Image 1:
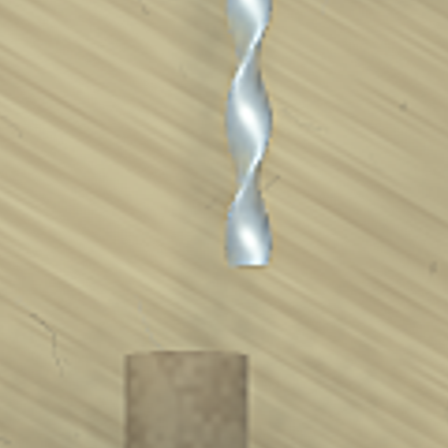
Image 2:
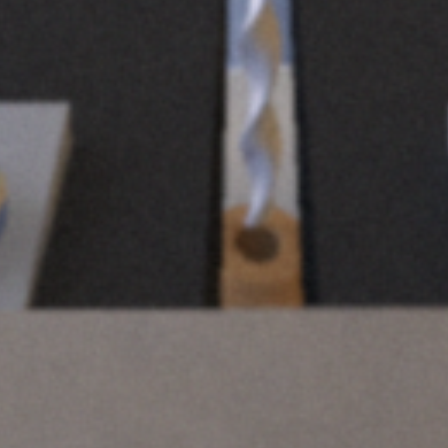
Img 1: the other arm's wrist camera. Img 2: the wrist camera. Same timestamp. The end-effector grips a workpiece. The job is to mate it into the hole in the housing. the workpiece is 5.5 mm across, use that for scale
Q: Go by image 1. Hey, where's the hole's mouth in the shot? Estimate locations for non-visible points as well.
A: x=186, y=356

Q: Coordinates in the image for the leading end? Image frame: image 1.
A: x=248, y=266

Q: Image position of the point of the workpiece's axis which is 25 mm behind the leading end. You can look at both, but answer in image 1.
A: x=248, y=47

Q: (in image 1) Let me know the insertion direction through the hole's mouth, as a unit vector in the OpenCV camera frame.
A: [0.00, 0.99, -0.10]

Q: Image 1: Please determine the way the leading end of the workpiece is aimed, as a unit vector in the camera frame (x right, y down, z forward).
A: [0.00, 1.00, -0.02]

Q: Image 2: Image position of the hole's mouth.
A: x=258, y=241

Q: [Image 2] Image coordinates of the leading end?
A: x=261, y=213

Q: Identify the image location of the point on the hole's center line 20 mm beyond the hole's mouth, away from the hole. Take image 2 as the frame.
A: x=270, y=110

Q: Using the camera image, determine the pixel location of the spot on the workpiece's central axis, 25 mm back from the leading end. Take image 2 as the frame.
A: x=259, y=38

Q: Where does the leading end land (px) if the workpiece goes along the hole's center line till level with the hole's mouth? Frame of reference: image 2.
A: x=254, y=282

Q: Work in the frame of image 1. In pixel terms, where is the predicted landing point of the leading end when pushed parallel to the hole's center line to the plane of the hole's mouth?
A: x=248, y=356

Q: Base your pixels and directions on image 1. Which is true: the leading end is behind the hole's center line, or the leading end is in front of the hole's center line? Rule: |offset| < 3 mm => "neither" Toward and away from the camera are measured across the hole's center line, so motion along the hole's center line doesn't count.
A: neither

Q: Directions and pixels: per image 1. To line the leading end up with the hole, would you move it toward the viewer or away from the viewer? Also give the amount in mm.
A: away, 0.4 mm

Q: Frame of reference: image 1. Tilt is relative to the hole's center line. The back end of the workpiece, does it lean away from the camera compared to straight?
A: No

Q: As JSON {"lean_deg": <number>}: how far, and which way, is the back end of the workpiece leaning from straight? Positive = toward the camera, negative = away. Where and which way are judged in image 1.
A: {"lean_deg": 5}
